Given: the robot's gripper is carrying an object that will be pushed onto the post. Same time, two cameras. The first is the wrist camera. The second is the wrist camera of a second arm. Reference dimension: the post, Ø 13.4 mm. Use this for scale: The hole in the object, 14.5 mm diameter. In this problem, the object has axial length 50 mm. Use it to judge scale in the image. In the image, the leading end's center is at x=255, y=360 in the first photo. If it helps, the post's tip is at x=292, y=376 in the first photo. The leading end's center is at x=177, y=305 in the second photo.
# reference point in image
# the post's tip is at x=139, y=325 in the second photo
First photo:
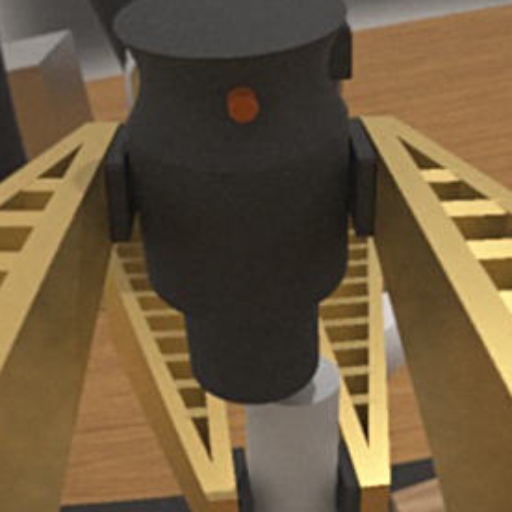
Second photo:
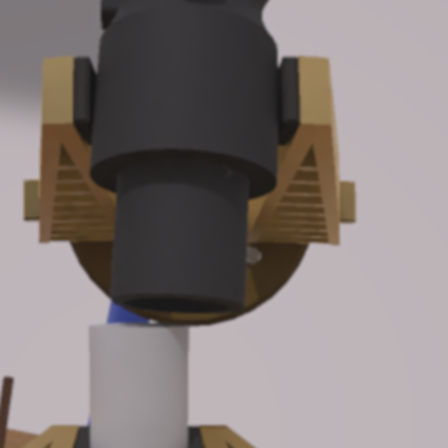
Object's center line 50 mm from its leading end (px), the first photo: x=229, y=12
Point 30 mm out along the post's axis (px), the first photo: x=292, y=177
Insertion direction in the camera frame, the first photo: [0.01, 0.95, 0.32]
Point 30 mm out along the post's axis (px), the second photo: x=139, y=106
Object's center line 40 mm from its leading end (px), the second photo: x=189, y=37
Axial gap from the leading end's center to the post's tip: 3 mm
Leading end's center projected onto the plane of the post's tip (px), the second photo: x=177, y=325
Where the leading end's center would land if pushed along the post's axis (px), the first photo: x=255, y=375
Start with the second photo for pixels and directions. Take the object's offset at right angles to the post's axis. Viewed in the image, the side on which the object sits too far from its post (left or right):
Right
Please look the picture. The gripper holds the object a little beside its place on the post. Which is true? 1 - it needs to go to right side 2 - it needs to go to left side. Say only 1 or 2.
2
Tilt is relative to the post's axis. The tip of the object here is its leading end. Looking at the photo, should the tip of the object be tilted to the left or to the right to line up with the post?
To the right.
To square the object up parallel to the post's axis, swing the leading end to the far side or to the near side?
Far side
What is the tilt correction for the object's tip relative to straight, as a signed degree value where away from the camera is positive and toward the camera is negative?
+8°
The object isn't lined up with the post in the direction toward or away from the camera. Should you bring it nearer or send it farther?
Farther
